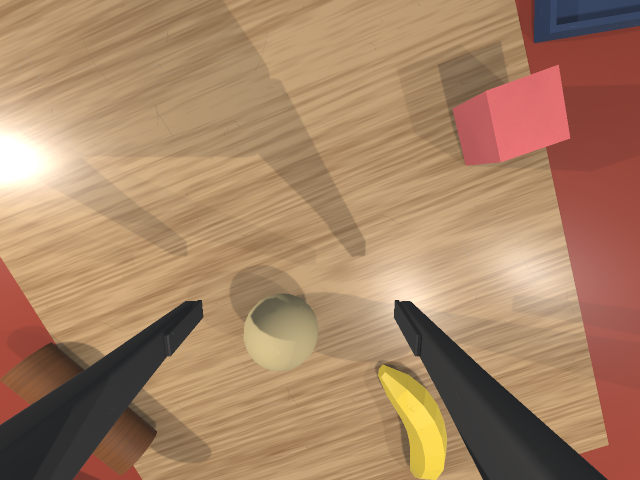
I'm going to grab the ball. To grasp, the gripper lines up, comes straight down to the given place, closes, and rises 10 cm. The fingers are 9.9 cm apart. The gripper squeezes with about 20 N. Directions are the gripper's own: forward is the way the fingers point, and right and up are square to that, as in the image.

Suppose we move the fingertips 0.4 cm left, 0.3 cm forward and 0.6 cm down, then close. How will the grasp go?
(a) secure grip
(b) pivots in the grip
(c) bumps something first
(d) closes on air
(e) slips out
d

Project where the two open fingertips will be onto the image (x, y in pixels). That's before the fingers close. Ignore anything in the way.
[198, 316] and [384, 316]

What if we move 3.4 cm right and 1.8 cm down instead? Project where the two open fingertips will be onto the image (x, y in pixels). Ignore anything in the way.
[270, 340] and [455, 340]

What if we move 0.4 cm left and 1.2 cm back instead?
[183, 319] and [391, 319]

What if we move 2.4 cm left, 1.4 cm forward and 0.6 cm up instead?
[169, 287] and [346, 288]

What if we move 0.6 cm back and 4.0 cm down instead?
[205, 383] and [392, 383]

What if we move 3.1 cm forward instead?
[222, 286] and [381, 286]

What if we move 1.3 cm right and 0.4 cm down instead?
[229, 315] and [418, 315]
